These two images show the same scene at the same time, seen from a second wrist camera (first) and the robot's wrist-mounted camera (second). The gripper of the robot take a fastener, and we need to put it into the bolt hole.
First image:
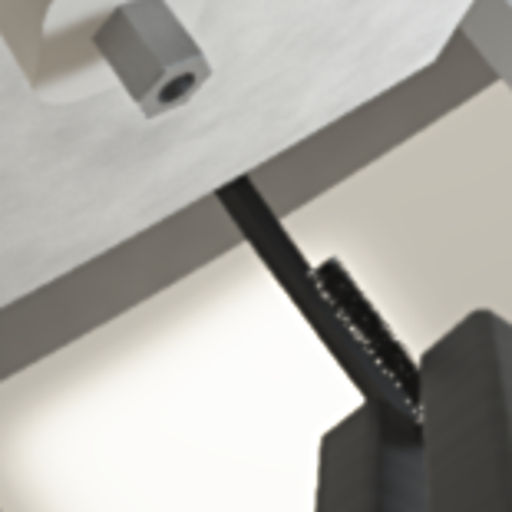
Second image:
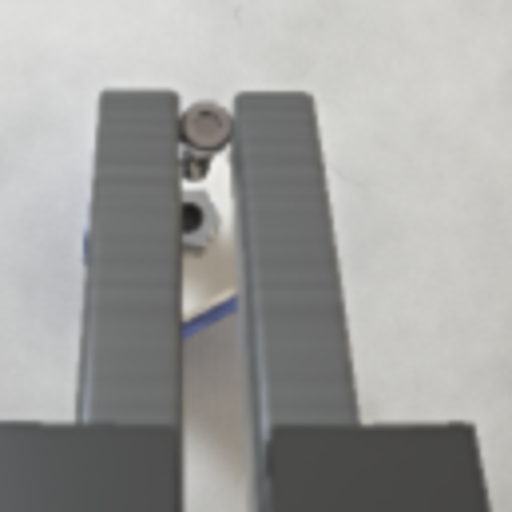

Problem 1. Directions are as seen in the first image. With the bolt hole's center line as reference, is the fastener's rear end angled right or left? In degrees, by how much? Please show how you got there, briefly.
Tip at (322,265)
20 mm back along its center line: (416,384)
If it were straight, that would be at (419,381)
The difference has a component of 4.1 px left
At about 7.78 px/mm, that's 4.1 / 7.78 = 0.5 mm
Its rear end leans asin(0.5 / 20) = 1° that way, so its tip points right
Final answer: 1 deg left
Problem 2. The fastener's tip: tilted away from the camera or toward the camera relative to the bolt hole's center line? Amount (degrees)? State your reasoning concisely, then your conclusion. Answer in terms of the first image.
If it were straight, the fastener would be seen about 80° from end-on
It's seen about 81° from end-on
Its rear end leans 81 - 80 = 1° away from the camera, so its tip points toward the camera
Final answer: 1 deg toward
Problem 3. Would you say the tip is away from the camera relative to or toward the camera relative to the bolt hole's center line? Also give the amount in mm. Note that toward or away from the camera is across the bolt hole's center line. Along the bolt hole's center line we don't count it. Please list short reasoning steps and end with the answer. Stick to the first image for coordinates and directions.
Tip at (322,265), bolt hole at (176,88)
Gap along the axis ≈ 32.1 mm
Pushed straight in, it lands at (185,88)
Its miss has a component of 5.5 px away from the camera
Scale that way ≈ 2.91 px/mm
Offset = 5.5 / 2.91 = 1.9 mm
Final answer: 1.9 mm away
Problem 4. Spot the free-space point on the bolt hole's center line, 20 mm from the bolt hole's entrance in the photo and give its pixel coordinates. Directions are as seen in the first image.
(258,197)
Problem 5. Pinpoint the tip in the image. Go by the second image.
(193,169)
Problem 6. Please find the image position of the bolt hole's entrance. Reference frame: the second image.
(187,217)
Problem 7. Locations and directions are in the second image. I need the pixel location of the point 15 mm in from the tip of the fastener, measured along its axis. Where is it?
(200,147)
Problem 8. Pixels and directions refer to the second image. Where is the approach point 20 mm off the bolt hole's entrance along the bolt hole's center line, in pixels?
(191,196)
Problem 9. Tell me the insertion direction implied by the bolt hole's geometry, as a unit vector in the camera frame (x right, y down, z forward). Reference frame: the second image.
[0.00, 0.25, 0.97]
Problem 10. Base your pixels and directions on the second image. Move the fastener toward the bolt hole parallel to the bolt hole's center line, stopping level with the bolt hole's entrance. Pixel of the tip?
(187,206)
